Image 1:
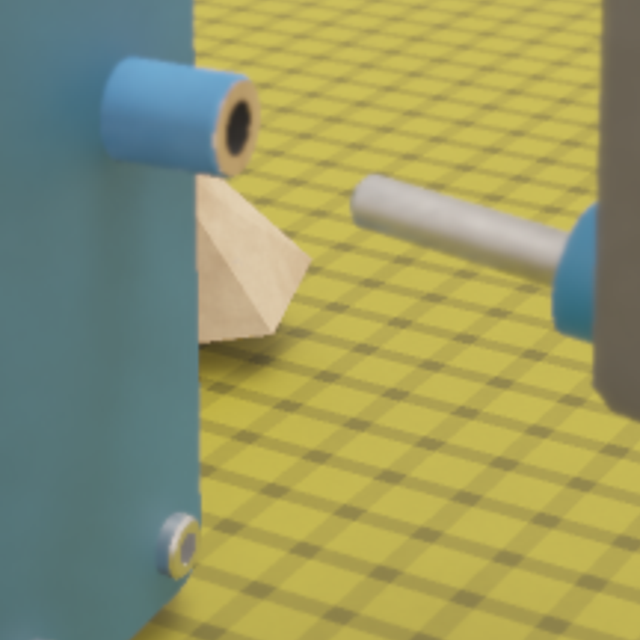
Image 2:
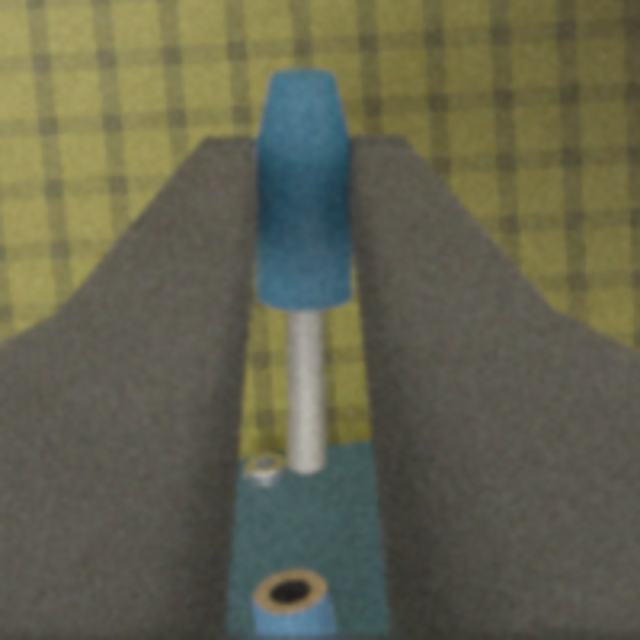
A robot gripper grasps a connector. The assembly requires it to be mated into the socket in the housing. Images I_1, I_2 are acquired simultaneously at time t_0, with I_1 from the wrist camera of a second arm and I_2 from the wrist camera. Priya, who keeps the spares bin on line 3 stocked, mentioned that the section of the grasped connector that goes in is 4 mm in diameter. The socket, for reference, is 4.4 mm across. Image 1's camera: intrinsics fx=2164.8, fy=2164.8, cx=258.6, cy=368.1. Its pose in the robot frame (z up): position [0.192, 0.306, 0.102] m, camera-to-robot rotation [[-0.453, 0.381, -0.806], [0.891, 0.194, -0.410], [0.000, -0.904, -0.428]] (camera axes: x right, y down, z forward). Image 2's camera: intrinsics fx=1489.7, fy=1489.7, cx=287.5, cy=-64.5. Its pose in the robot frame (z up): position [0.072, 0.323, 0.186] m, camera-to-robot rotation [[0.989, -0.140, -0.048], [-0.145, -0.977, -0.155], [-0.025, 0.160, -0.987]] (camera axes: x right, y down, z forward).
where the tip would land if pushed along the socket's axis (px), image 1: (217, 173)
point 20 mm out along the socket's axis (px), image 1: (488, 169)
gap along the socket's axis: 1.16 cm
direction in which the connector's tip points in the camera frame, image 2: [0.01, 1.00, 0.10]
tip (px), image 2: (306, 468)
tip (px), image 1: (360, 199)
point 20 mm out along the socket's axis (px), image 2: (260, 406)
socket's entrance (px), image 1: (238, 127)

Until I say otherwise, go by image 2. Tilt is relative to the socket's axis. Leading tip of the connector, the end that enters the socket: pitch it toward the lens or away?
Away

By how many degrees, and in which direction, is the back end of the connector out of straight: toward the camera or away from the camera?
2.8°, away from the camera
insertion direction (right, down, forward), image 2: [0.15, 0.98, 0.15]
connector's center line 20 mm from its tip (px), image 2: (304, 275)

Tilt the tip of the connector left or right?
Right

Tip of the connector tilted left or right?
Left

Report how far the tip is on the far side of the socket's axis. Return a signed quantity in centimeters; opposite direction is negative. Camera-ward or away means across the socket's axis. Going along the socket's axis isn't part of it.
0.22

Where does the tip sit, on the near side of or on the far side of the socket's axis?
far side
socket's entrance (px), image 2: (290, 591)
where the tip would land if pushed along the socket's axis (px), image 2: (322, 573)

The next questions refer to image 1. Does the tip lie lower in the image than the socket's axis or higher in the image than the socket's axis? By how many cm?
lower, 0.36 cm

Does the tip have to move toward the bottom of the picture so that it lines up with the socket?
no
